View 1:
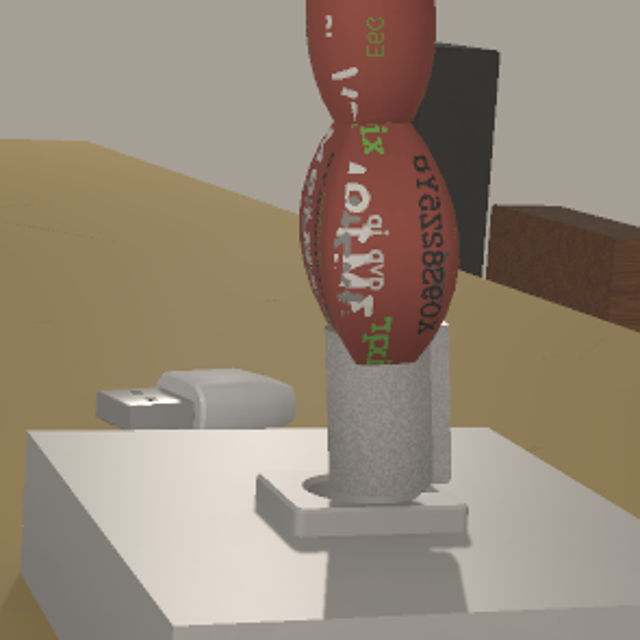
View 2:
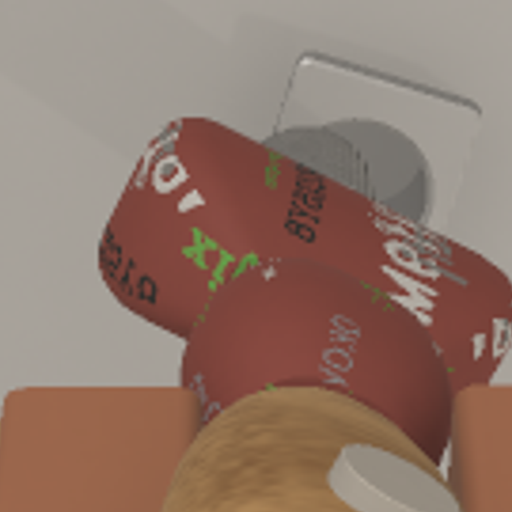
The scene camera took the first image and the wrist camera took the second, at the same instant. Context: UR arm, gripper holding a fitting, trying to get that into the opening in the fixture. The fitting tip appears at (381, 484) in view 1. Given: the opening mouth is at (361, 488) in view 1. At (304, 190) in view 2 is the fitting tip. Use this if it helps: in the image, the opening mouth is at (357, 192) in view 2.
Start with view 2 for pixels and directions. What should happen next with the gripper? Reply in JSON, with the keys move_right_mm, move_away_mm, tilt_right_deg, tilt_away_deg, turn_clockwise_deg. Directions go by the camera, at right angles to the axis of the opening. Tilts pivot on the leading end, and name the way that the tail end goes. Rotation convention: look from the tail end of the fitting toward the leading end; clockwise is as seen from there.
{"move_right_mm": 4.5, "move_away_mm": 0.2, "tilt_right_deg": -3, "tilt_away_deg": 5, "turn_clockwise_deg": -10}
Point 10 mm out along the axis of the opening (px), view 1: (368, 401)
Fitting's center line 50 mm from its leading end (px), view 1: (370, 33)
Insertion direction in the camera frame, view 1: [-0.08, 0.99, 0.13]
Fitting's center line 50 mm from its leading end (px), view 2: (316, 383)
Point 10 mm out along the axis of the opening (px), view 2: (354, 231)
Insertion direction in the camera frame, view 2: [0.06, -0.35, 0.94]
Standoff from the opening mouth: 1.6 mm
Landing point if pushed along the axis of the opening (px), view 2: (305, 185)
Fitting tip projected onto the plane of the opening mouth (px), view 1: (380, 498)
